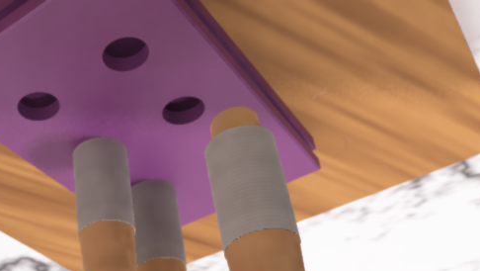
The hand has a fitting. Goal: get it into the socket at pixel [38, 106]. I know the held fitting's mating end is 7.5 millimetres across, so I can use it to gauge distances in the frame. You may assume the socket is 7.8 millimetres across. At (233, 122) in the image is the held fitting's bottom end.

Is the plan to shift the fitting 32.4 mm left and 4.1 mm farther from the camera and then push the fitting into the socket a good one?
Not yet. Swing the fitting's tail end 2 deg farther from the camera, pivoting on its tip. Then make that move, and push it straight in.
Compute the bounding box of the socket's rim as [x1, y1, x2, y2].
[17, 92, 59, 120]
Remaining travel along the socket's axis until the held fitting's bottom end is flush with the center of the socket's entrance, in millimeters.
13.1 mm
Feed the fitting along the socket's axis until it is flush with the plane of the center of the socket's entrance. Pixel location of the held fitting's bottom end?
(221, 61)
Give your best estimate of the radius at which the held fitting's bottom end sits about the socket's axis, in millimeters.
32.6 mm
